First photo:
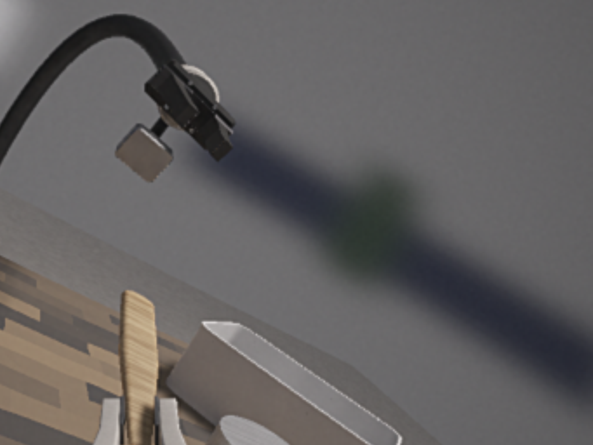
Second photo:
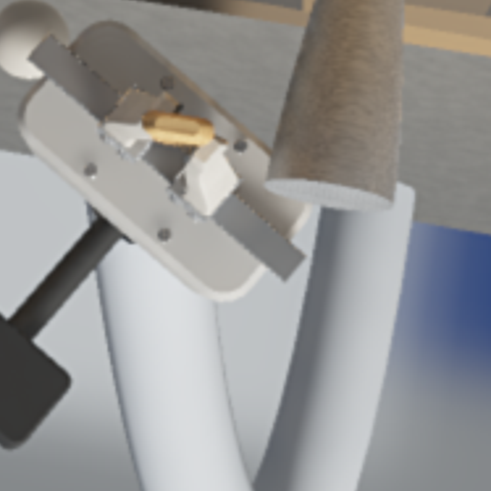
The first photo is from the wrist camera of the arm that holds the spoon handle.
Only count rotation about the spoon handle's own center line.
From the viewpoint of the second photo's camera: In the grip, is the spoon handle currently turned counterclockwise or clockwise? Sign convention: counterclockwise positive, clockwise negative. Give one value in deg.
32

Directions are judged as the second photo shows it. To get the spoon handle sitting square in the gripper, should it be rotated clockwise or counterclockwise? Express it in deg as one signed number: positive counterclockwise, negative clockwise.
-32

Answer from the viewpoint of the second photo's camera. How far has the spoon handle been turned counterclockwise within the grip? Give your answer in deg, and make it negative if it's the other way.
32
